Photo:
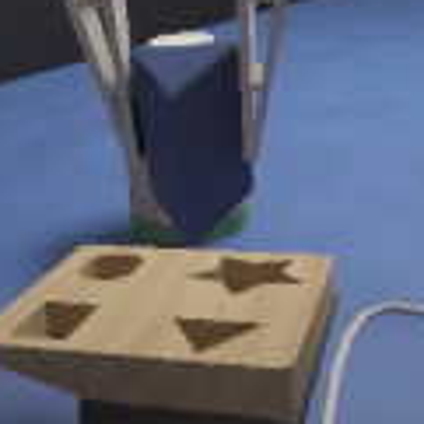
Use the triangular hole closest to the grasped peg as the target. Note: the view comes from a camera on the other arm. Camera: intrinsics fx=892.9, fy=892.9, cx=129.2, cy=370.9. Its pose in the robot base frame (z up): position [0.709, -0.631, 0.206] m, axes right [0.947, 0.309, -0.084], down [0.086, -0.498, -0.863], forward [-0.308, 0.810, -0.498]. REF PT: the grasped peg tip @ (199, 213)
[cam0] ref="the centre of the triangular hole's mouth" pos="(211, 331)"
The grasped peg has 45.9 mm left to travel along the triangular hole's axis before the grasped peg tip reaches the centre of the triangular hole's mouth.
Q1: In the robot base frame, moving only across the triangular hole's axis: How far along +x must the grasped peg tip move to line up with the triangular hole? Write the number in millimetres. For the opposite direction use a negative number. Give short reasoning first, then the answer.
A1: Move right ≈ 3.4 mm, along [0.97, 0.25, -0.02]
Move farther from the camera ≈ 12.0 mm, along [-0.25, 0.96, -0.09]
x: 3.4 × 0.97 + 12.0 × -0.25 = 0.3 mm
Final answer: +0.3
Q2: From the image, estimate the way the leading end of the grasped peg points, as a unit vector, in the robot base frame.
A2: [0.00, 0.29, -0.96]
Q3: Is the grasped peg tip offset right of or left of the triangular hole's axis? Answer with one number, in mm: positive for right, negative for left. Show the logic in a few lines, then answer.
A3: Leading end at (199, 213), triangular hole at (211, 331)
Gap along the axis ≈ 45.9 mm
Pushed straight in, it lands at (202, 344)
Its miss has a component of 9.9 px left
Scale that way ≈ 2.89 px/mm
Offset = 9.9 / 2.89 = 3.4 mm
Final answer: -3.4
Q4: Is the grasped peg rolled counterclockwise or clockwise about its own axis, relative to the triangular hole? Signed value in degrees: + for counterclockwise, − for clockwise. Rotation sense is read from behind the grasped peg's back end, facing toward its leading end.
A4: +6
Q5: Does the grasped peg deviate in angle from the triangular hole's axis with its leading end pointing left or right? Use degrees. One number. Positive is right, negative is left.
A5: +5
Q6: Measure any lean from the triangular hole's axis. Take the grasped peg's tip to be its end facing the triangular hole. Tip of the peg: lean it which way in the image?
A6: Left
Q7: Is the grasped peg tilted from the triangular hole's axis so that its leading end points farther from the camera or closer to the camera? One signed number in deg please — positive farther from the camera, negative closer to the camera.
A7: +21
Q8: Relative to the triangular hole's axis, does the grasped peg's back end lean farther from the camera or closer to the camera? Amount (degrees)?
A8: Closer, 21°
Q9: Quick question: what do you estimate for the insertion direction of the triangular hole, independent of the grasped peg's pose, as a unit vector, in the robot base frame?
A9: [0.00, -0.09, -1.00]
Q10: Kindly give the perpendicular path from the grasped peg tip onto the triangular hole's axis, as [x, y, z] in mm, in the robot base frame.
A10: [0.3, 12.4, -1.1]
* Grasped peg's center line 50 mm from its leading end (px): (178, 69)
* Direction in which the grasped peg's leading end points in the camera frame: [0.17, 0.68, 0.71]
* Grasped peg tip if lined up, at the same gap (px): (209, 203)
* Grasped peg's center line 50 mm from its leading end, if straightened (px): (195, 48)
